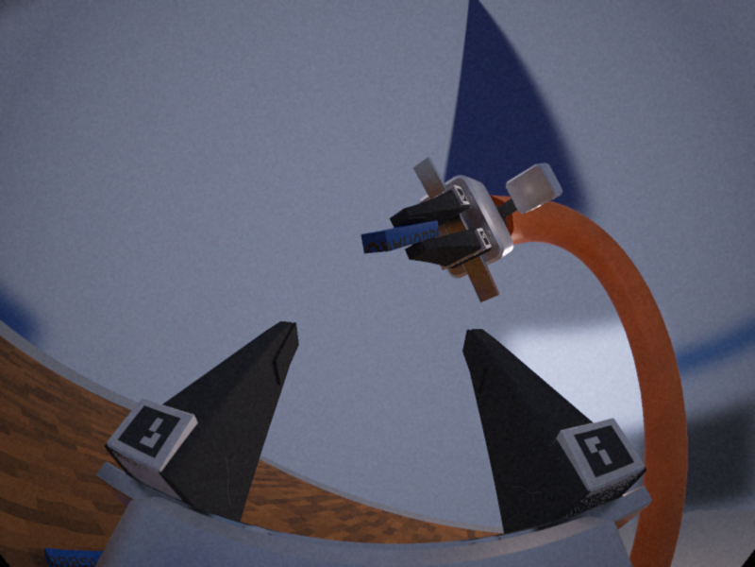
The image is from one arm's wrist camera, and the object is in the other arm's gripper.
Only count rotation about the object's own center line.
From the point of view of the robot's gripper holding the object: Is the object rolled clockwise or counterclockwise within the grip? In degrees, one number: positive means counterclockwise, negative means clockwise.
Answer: 21

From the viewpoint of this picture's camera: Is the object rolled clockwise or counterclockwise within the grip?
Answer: clockwise

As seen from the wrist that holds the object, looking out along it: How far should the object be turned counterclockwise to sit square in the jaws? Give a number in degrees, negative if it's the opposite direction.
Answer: -21

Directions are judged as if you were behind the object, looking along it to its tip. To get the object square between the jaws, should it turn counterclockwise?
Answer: no
